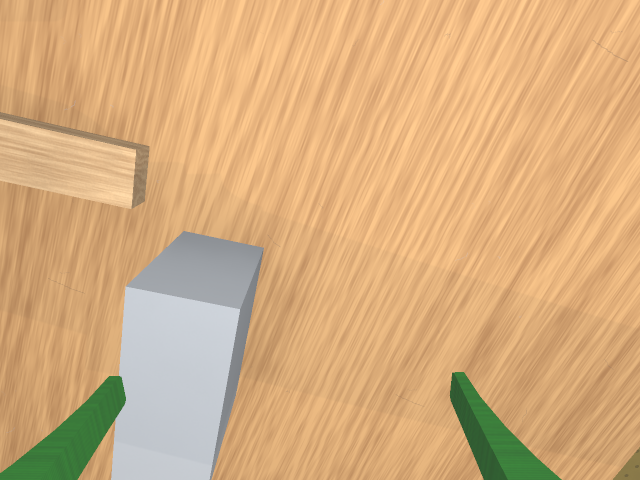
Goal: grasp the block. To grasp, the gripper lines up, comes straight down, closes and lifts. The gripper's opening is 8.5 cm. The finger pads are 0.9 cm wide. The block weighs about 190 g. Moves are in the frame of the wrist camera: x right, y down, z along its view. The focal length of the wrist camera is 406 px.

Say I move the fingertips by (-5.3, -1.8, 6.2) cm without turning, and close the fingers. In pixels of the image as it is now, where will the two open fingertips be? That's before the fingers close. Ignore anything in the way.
(67, 290) and (273, 287)

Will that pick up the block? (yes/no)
yes

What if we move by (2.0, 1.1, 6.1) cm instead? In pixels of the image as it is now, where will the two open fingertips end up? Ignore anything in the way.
(244, 361) and (452, 358)

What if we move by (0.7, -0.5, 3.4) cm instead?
(192, 337) and (439, 334)

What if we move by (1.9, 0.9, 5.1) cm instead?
(238, 362) and (458, 359)

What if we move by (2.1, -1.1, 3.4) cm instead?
(233, 321) and (482, 318)

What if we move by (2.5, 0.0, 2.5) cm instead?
(237, 359) and (502, 356)

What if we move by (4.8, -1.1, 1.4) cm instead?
(308, 333) and (596, 329)

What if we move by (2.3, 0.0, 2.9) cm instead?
(234, 355) and (490, 352)
